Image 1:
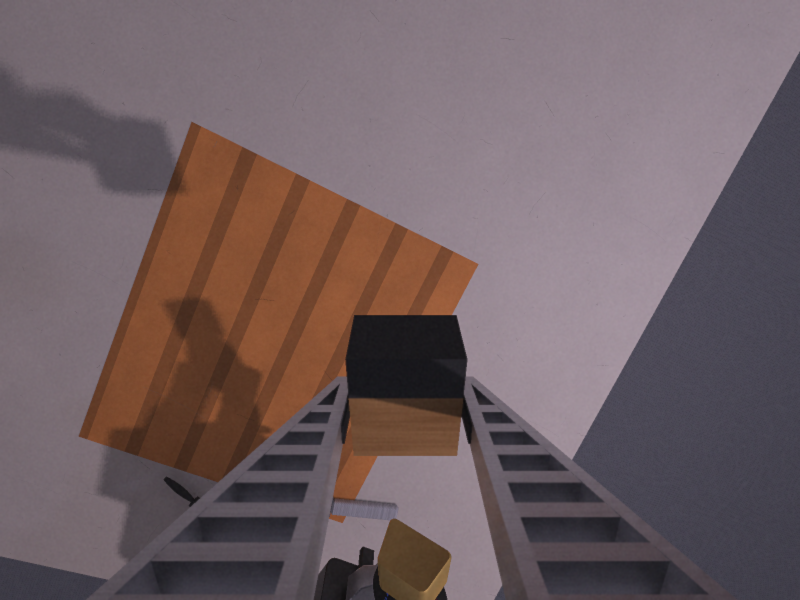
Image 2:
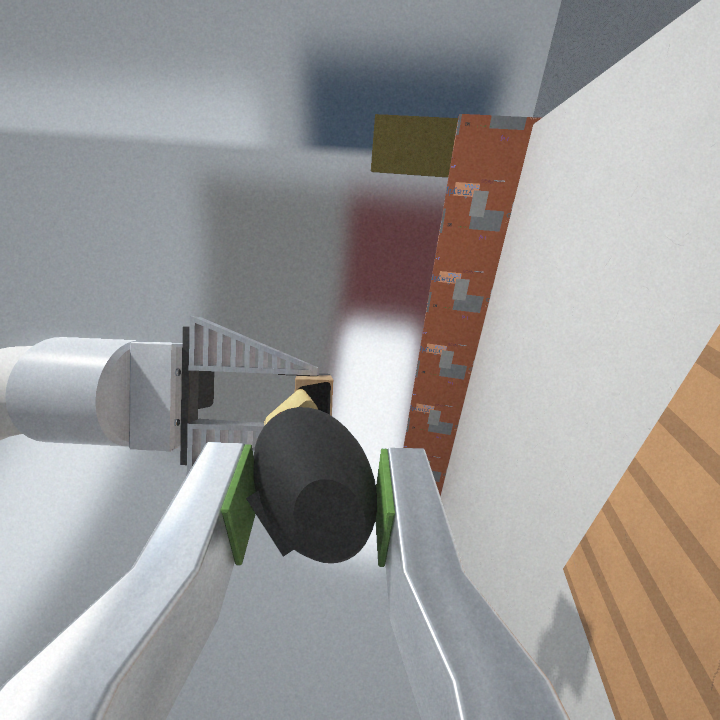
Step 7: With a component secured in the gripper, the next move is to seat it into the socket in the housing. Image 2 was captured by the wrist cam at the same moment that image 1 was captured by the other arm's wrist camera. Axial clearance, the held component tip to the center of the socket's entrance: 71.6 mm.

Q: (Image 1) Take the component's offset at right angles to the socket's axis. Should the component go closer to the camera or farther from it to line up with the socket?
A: Farther
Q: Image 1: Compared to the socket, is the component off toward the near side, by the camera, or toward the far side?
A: Toward the near side, 6 mm.
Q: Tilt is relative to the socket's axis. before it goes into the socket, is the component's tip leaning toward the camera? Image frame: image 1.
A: yes
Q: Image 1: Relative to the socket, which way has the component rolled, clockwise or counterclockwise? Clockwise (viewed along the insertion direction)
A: counterclockwise
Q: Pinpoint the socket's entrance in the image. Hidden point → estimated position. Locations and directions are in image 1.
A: (404,429)
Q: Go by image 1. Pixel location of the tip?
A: (410,555)
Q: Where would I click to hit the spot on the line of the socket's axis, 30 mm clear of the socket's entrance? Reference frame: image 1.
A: (404,481)
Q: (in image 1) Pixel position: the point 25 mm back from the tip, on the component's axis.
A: (410,576)
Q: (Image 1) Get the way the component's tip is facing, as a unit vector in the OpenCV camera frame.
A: [0.00, -0.80, -0.59]
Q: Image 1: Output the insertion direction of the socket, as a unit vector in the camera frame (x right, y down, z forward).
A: [0.00, -0.87, -0.49]
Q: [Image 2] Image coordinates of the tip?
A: (299,431)
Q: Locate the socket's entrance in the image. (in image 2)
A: (313,406)
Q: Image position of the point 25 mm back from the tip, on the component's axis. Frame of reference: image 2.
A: (305,450)
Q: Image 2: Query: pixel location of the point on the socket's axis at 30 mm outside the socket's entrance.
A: (313,416)
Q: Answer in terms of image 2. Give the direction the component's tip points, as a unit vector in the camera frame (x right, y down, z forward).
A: [-0.27, -0.05, 0.96]
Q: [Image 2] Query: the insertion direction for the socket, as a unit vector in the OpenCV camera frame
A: [-0.15, -0.05, 0.99]
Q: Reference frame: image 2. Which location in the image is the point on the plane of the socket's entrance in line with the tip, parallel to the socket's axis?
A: (303,401)
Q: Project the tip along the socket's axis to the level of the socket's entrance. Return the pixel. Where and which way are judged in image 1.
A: (413,443)
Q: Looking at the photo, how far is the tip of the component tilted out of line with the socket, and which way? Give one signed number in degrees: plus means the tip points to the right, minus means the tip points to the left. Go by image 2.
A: -7°
